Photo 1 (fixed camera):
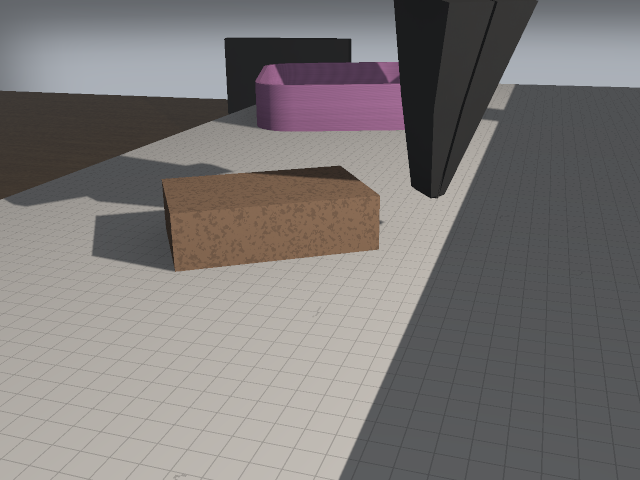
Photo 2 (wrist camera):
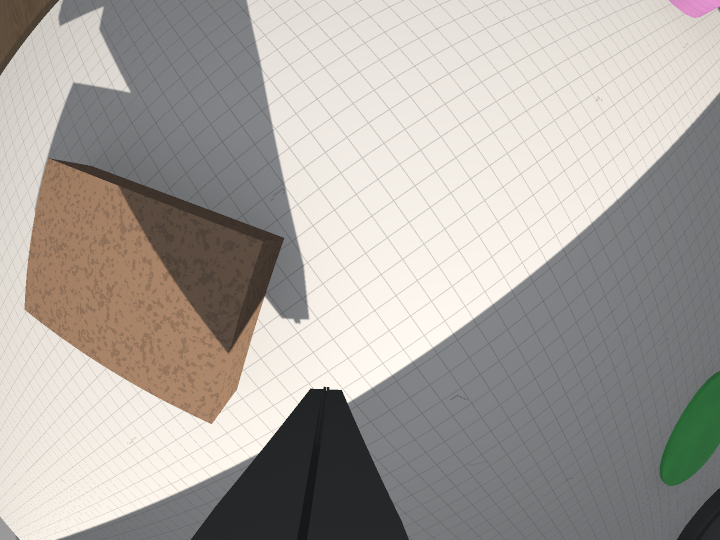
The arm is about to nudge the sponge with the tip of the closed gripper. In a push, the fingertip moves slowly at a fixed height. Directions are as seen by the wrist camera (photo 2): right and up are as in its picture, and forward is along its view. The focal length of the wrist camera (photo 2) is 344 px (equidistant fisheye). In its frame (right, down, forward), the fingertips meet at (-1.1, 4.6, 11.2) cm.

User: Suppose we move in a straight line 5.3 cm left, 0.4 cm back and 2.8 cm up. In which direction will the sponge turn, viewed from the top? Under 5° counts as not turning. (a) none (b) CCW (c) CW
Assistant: a

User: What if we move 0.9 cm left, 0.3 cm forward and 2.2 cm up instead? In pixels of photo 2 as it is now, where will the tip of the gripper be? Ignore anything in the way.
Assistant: (299, 340)

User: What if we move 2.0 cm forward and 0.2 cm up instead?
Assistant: (331, 380)

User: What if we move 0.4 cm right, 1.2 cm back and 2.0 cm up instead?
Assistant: (334, 358)
